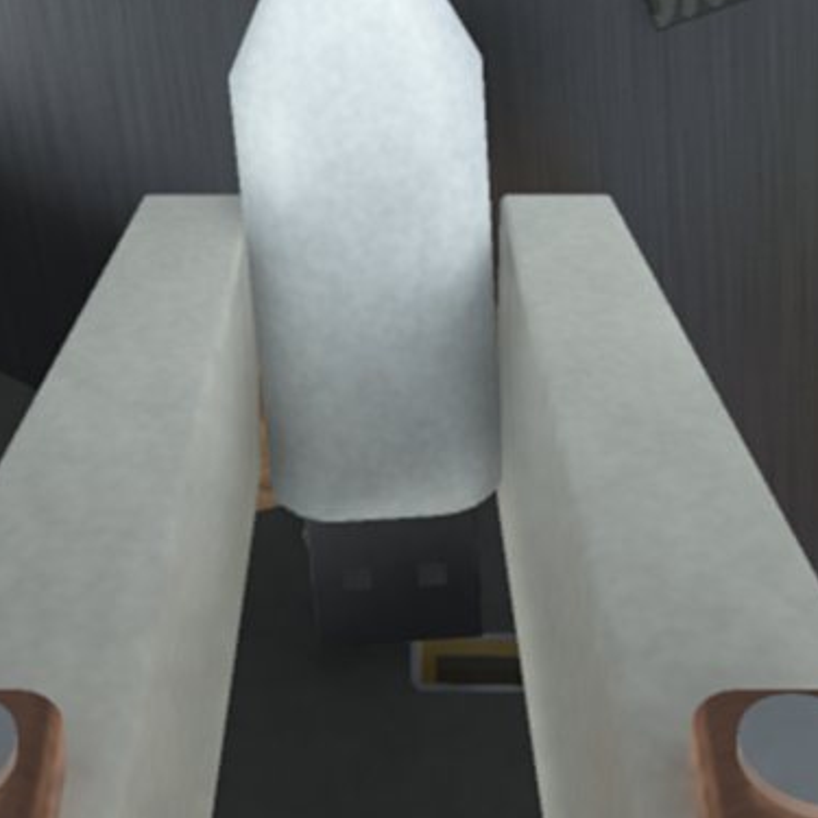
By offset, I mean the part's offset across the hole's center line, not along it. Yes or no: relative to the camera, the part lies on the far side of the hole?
No
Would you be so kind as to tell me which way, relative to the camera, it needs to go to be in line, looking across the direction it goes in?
Away from the camera
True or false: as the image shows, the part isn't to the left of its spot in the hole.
False
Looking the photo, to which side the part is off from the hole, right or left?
Left
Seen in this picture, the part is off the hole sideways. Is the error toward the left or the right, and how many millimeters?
Toward the left, 7.6 mm
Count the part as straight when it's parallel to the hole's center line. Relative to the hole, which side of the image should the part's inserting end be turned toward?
Left
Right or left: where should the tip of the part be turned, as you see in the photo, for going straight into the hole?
left
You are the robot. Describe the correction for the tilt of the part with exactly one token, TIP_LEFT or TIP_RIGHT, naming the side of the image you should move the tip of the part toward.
TIP_LEFT
